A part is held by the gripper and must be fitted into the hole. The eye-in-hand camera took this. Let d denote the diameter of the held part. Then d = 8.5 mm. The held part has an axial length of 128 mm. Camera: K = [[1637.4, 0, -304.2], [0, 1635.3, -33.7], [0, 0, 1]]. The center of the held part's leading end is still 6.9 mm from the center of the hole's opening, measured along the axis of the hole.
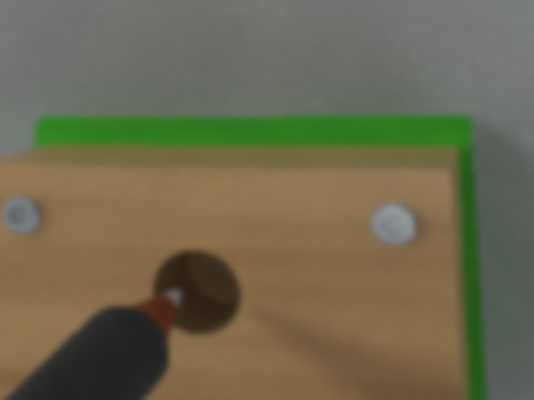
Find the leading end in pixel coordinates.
(176, 294)
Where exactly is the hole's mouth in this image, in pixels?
(196, 292)
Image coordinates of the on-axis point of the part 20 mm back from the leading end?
(118, 356)
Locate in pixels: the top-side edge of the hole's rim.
(196, 249)
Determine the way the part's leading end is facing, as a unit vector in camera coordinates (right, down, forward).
[0.52, -0.12, 0.85]
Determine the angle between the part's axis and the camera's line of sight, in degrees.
23
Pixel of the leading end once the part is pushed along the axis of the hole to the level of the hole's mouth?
(187, 284)
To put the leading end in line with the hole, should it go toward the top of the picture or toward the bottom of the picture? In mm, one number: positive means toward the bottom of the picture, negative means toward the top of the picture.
+0.8
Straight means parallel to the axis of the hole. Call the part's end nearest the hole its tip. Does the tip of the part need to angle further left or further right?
Further left
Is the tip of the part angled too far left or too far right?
Too far right
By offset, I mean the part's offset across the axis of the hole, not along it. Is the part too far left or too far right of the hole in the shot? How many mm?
Left, 1.0 mm
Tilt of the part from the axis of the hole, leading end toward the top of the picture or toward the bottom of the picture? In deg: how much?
8° up
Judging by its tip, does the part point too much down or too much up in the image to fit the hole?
up
